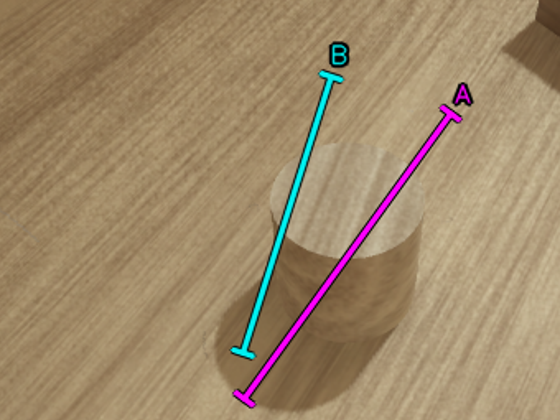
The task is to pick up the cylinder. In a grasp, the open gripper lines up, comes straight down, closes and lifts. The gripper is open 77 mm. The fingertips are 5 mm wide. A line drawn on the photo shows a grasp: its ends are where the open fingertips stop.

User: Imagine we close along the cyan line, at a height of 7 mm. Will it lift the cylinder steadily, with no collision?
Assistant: No
